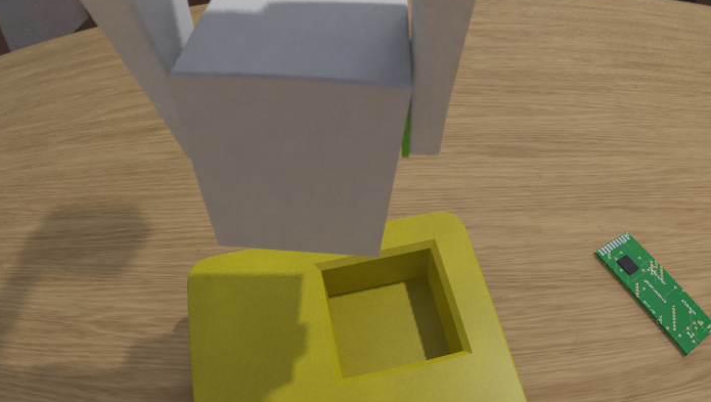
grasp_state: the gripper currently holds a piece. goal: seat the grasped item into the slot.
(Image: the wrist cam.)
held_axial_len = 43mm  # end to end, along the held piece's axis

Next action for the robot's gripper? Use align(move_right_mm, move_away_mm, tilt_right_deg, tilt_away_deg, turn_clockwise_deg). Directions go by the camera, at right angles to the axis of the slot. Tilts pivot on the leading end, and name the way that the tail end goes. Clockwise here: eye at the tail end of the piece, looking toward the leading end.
align(16.7, -7.7, -7, 0, -13)
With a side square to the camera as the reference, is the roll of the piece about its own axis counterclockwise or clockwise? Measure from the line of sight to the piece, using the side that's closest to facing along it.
Clockwise
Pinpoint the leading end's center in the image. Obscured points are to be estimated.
(305, 188)
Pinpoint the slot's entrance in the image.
(389, 307)
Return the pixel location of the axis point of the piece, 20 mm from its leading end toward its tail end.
(304, 122)
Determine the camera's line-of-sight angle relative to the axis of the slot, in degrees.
22.7
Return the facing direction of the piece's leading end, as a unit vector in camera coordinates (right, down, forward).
[-0.12, 0.57, 0.81]
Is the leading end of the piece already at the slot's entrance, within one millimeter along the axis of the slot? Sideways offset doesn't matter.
No
